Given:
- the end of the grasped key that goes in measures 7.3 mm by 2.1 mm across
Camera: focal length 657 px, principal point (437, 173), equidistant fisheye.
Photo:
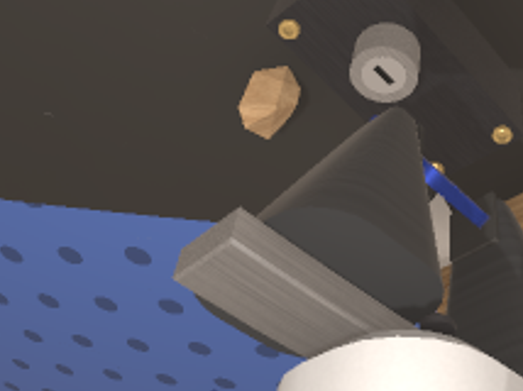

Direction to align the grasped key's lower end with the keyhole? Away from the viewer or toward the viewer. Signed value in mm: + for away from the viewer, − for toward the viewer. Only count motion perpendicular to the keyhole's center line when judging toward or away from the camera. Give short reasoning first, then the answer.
Tip at (375, 119), keyhole at (383, 75)
Gap along the axis ≈ 21.2 mm
Pushed straight in, it lands at (383, 73)
Its miss has a component of 2.3 px toward the viewer
Scale that way ≈ 2.76 px/mm
Offset = 2.3 / 2.76 = 0.8 mm
Final answer: +0.8
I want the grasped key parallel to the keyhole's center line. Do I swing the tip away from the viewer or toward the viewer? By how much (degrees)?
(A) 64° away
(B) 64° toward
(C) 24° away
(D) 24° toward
D
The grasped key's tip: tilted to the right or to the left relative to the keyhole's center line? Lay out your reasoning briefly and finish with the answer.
Tip at (375, 119)
50 mm back along its center line: (457, 198)
If it were straight, that would be at (352, 269)
The difference has a component of 90.5 px to the right
At about 4.81 px/mm, that's 90.5 / 4.81 = 18.8 mm
Its back end leans asin(18.8 / 50) = 22° that way, so its tip points to the left
Final answer: left
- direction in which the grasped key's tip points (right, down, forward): [-0.41, -0.39, 0.82]
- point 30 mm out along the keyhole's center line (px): (372, 143)
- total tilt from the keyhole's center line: 32°
